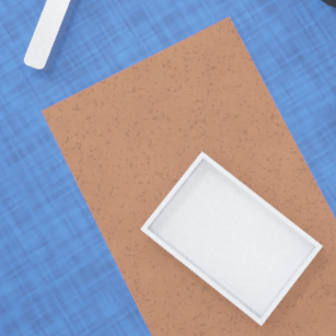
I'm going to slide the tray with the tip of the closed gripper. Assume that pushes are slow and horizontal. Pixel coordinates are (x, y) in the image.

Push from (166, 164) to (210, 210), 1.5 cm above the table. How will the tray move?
It slides along with almost no turn.
